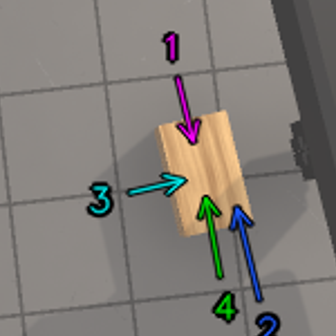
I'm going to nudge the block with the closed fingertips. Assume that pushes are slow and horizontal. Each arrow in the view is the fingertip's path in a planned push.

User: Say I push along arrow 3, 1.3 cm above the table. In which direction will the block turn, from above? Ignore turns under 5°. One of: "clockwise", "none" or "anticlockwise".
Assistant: none
